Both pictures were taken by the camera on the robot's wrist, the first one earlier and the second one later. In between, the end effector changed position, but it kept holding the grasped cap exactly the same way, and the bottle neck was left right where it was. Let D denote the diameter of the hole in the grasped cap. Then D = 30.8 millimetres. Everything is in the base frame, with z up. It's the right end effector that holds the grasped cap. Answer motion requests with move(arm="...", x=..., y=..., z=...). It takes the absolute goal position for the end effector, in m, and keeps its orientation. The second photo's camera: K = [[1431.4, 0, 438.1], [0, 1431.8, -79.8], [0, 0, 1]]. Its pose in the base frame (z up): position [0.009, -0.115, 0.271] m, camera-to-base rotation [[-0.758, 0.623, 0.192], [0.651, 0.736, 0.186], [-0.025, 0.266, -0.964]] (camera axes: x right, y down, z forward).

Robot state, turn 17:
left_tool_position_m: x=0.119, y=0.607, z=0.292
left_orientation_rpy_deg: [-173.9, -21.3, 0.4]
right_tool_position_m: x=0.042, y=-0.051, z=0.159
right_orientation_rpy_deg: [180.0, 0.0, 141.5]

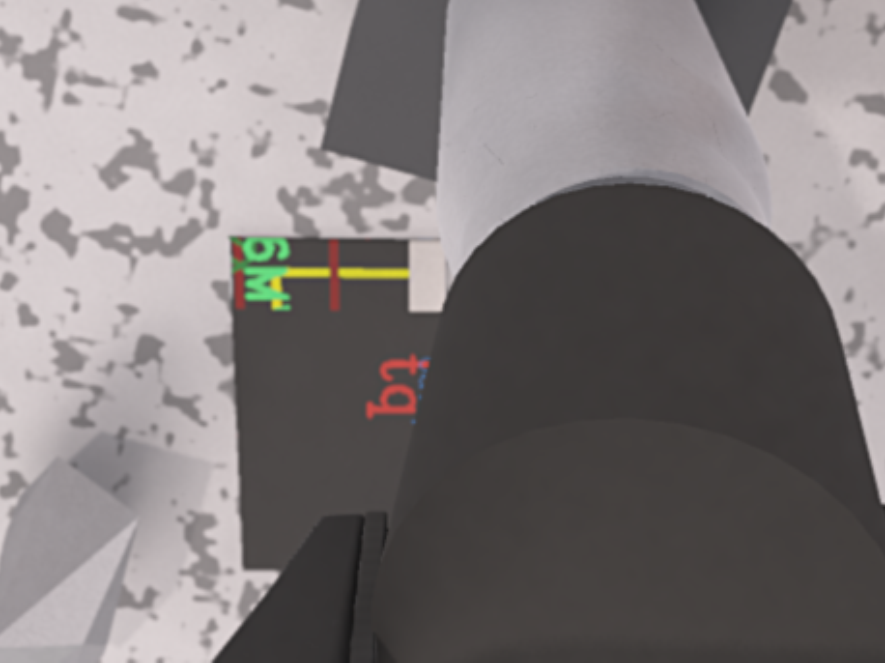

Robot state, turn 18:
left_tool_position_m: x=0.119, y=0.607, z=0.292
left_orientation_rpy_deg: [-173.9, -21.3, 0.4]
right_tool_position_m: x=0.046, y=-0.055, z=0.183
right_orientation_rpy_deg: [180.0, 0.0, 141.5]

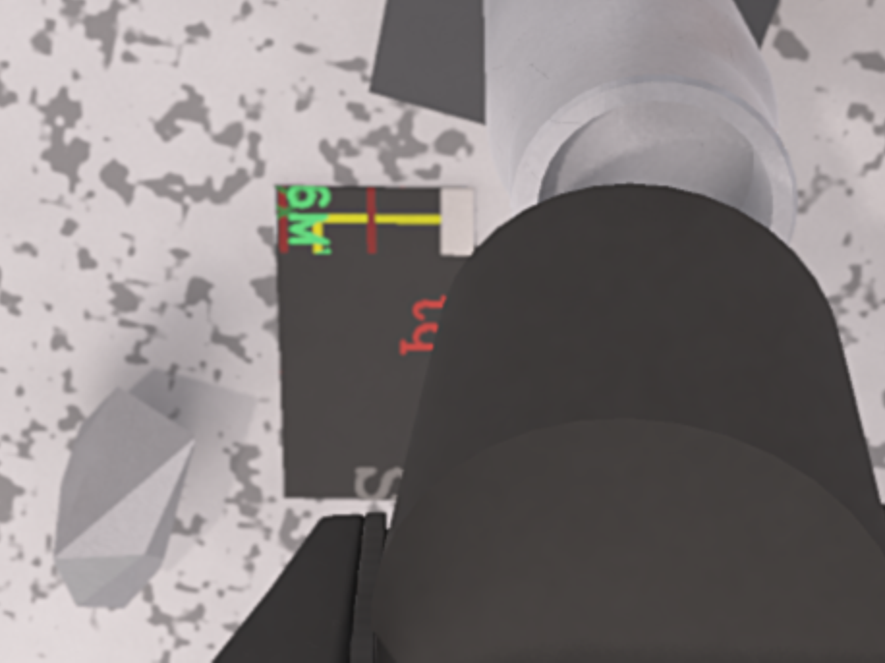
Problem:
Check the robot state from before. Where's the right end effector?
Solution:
x=0.046, y=-0.055, z=0.183
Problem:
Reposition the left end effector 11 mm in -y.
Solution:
move(arm="left", x=0.119, y=0.596, z=0.292)
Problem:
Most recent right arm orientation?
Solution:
[180.0, 0.0, 141.5]
